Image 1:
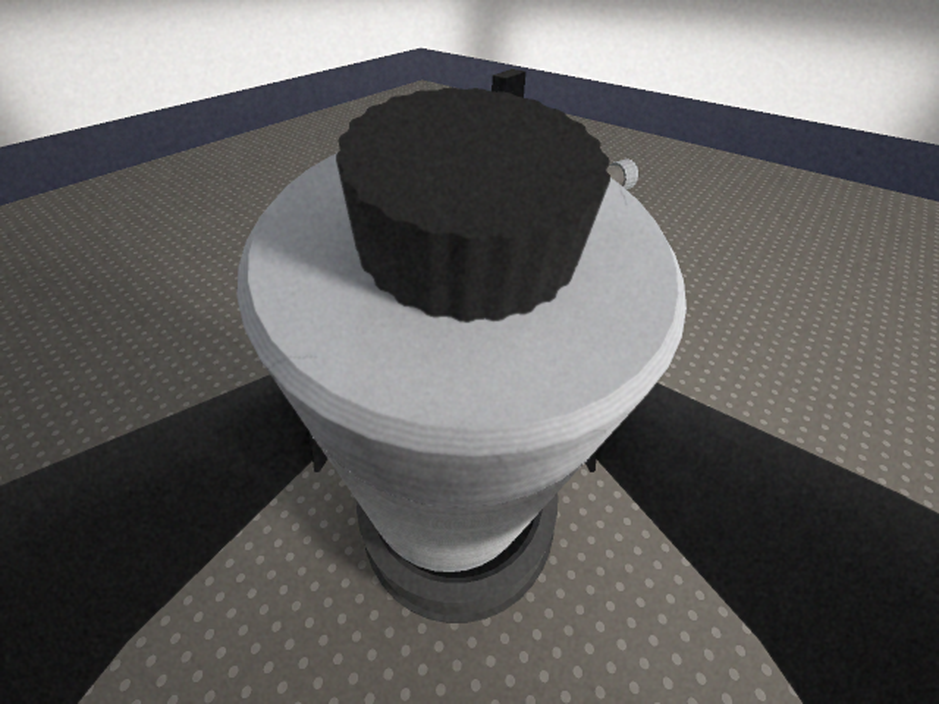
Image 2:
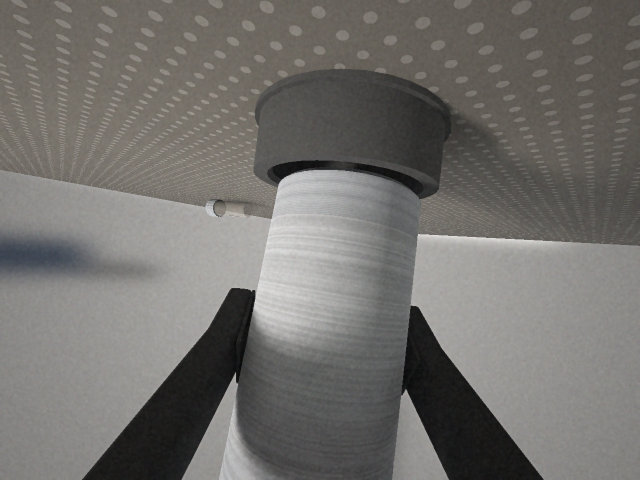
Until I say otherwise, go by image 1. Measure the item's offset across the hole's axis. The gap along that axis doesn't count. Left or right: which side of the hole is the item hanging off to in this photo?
left

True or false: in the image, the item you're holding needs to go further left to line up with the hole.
False

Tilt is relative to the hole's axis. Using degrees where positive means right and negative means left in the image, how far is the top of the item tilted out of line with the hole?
3°

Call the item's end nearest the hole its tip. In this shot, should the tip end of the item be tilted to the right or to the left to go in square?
It should be tilted to the right.

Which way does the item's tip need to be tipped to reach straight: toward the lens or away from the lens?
Toward the lens, by 9°.

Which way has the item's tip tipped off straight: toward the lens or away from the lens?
Away from the lens, by 9°.

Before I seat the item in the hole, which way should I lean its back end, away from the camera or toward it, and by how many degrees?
Away from the camera, by 9 degrees.
